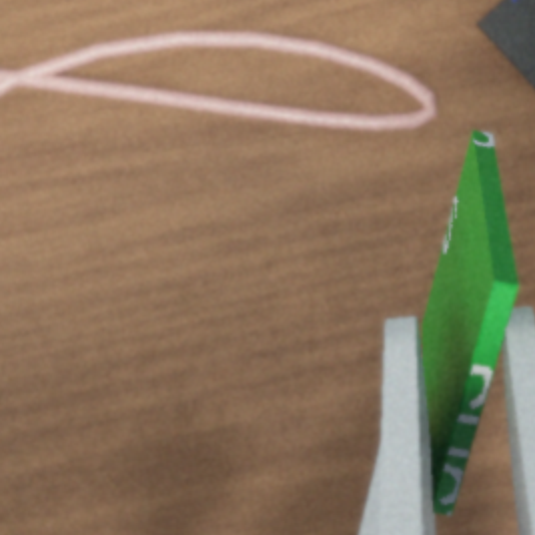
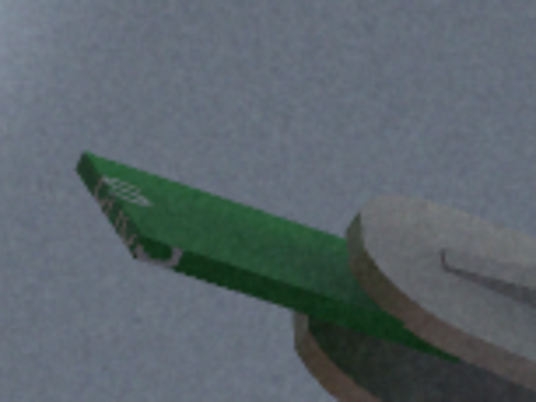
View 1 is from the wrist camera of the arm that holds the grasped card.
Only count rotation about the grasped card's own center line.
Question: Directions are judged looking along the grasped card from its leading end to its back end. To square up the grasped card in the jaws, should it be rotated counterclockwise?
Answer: no
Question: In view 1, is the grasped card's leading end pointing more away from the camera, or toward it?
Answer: away
